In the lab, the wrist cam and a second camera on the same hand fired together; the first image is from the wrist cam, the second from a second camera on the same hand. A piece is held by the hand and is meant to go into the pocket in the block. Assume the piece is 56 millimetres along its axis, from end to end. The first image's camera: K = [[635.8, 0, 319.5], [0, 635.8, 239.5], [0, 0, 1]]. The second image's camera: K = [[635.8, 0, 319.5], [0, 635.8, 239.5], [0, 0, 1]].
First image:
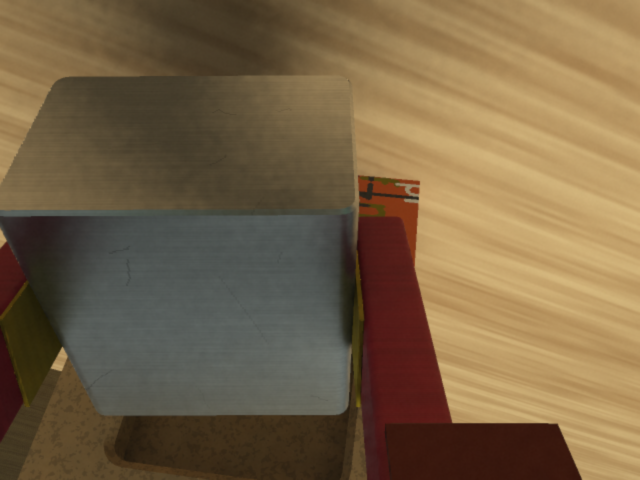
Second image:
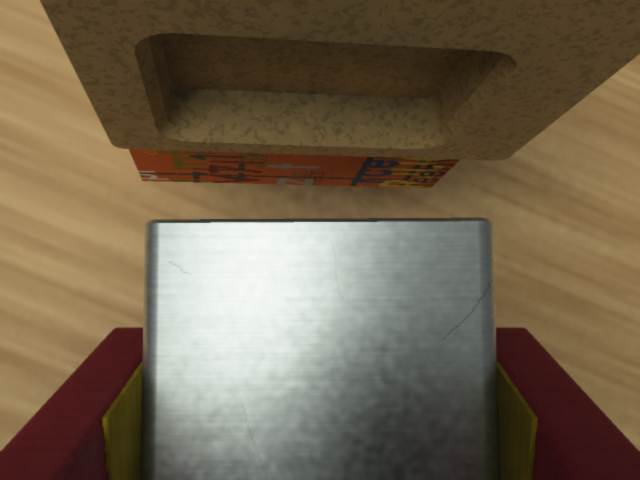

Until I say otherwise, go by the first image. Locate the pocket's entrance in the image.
(239, 394)

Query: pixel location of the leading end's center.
(229, 344)

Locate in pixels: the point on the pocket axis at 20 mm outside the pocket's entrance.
(227, 357)

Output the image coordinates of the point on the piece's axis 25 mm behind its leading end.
(214, 268)

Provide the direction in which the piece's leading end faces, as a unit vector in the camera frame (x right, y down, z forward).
[0.01, 0.69, 0.72]

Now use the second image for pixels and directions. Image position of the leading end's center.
(319, 230)

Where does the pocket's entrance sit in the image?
(318, 103)

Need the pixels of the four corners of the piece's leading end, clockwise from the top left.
(145, 219), (492, 217), (446, 238), (191, 239)

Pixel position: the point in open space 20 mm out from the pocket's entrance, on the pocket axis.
(320, 216)

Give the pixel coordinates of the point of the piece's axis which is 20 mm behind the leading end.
(319, 350)

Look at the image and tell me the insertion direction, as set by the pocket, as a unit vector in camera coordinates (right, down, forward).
[-0.02, -0.98, 0.21]

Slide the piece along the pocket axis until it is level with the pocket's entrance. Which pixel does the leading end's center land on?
(316, 108)

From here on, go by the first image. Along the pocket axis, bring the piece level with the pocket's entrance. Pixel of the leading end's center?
(241, 385)

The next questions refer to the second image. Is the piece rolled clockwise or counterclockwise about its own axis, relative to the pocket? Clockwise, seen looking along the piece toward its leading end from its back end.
counterclockwise

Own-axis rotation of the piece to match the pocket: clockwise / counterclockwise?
clockwise

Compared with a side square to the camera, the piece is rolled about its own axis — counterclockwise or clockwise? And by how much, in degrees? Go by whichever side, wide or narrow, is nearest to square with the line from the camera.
0°

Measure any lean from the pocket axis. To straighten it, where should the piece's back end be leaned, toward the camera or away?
It should be leaned toward the camera.

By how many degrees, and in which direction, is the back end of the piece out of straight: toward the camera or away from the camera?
7°, away from the camera

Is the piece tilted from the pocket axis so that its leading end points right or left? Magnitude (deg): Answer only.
1° right

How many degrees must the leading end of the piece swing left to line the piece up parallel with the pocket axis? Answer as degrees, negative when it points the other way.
1

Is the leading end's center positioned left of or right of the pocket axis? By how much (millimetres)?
0.4 mm left

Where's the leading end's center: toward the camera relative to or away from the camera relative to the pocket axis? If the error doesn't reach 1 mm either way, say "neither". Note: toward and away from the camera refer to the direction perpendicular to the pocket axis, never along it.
away

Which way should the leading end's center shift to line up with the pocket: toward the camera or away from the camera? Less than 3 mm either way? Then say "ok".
ok
